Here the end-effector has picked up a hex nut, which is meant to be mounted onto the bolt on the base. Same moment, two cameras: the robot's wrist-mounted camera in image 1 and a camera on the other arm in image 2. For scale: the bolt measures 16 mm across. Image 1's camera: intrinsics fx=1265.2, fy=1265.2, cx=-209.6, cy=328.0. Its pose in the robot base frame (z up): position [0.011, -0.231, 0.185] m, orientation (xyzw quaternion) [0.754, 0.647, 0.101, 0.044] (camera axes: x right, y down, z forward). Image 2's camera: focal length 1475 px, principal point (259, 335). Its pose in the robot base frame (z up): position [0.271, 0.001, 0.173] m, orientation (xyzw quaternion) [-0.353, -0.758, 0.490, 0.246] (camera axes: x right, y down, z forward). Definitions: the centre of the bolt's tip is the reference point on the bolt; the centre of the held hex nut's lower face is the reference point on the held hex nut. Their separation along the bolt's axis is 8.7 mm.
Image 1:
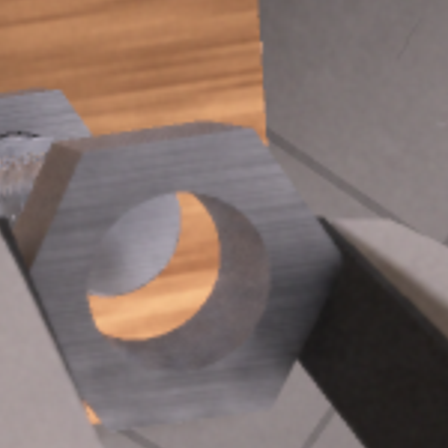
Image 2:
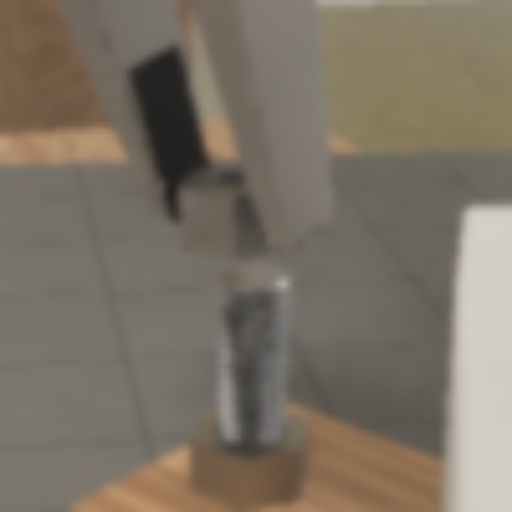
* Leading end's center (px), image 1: (138, 259)
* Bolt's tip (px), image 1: (113, 226)
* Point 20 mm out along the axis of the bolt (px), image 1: (188, 252)
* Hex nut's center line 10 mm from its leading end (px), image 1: (167, 276)
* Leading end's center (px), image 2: (247, 239)
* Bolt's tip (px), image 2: (255, 275)
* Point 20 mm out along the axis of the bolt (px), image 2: (257, 188)
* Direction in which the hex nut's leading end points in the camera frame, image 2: [0.05, 0.94, 0.34]
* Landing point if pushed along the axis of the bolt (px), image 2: (246, 277)
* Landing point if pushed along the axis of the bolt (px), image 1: (108, 247)
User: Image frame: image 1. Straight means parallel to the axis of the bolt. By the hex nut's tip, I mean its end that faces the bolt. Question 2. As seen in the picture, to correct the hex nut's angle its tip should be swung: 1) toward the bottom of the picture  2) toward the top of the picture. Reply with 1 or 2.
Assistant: 1
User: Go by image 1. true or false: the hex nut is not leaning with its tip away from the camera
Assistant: false
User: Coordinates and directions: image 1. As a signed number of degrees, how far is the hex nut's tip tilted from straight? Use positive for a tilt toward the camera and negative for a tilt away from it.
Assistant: -5°
